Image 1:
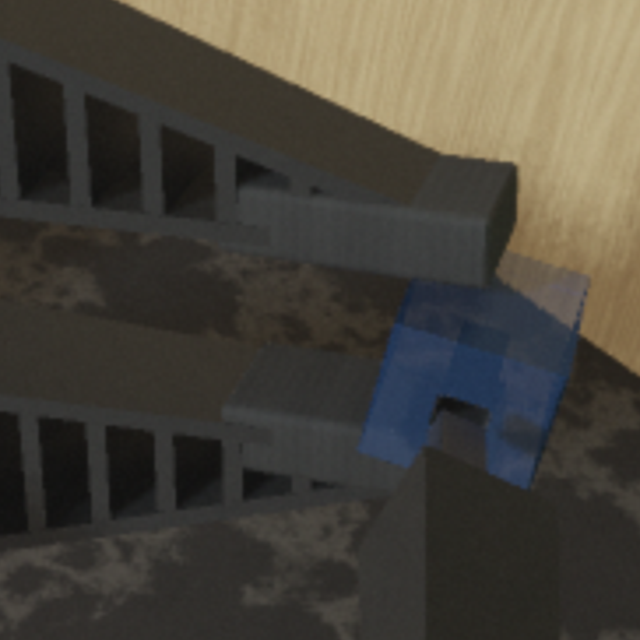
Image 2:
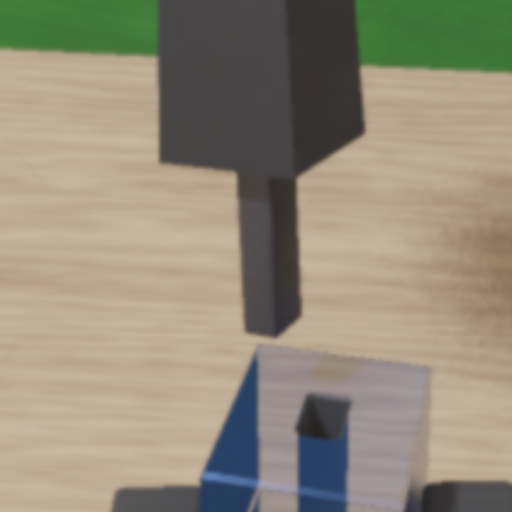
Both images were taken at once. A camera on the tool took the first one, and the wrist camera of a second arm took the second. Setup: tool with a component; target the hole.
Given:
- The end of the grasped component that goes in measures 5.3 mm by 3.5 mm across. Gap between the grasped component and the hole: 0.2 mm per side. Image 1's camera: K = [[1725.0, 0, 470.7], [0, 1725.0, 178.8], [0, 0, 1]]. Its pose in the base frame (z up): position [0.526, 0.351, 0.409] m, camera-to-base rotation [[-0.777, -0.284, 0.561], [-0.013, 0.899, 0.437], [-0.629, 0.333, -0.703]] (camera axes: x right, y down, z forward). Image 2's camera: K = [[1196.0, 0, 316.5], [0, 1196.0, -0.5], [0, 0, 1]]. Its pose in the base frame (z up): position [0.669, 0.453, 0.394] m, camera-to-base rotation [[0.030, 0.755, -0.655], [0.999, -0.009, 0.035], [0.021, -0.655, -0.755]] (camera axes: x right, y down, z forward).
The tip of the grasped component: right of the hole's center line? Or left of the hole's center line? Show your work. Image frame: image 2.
Tip at [273, 324], hole at [323, 415]
Gap along the axis ≈ 9.2 mm
Pushed straight in, it lands at [274, 408]
Its miss has a component of 49.2 px left
Scale that way ≈ 10.79 px/mm
Offset = 49.2 / 10.79 = 4.6 mm
Final answer: left

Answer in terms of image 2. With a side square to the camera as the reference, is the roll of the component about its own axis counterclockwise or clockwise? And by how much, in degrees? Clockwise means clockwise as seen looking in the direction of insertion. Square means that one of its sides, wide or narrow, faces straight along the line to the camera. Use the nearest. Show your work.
Across its tip, its midline runs from [256, 321] to [290, 328]
Square to the camera, that would run from [254, 326] to [292, 323]
So it's rolled about 29° clockwise
Final answer: 29° clockwise

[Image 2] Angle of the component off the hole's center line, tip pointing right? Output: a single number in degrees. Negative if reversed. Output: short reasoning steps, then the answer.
Tip at [273, 324]
20 mm back along its center line: [263, 110]
If it were straight, that would be at [271, 124]
The difference has a component of 8.6 px left
At about 11.57 px/mm, that's 8.6 / 11.57 = 0.7 mm
Its tail end leans asin(0.7 / 20) = 2° that way, so its tip points right
Final answer: 2

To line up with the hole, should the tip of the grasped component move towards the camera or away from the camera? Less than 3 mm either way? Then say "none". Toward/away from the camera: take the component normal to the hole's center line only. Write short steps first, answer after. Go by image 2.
Image 2: tip at [273, 324], hole at [323, 415]
Image 1: tip at [456, 431], hole at [460, 417]
Let g be the gap along the axis, d the offset away from image 2's camera, and s the offset to the right in image 2
s ≈ -4.6 mm
In image 2 it looks 7.7 mm out along the axis: 0.78 g + 0.62 d + 0.02 s = 7.7
In image 1 it looks 0.0 mm across the axis (right is positive): 0.98 d + 0.21 s = 0.0
Solving: g = 9.2 mm, d = 1.0 mm
Final answer: none

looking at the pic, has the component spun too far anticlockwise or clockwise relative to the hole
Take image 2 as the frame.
clockwise

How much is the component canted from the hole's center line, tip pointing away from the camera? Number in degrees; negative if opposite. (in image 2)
-10

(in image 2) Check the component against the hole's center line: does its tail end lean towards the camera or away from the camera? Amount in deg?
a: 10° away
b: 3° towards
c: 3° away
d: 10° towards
a

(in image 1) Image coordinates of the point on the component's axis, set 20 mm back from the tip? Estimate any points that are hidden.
[458, 547]

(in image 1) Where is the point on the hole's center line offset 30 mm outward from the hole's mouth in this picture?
[407, 594]

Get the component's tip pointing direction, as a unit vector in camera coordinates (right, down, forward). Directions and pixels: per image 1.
[-0.02, -0.41, 0.91]

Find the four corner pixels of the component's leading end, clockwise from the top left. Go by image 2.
[242, 333], [270, 310], [304, 316], [276, 340]

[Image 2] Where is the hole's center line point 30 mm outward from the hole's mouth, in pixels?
[325, 119]

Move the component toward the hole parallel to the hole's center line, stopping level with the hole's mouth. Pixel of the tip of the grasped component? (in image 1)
[470, 383]

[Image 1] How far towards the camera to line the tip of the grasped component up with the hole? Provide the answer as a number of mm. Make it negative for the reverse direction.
-4.7

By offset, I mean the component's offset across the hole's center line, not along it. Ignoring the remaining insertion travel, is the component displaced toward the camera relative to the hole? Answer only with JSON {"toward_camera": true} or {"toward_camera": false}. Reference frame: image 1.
{"toward_camera": true}
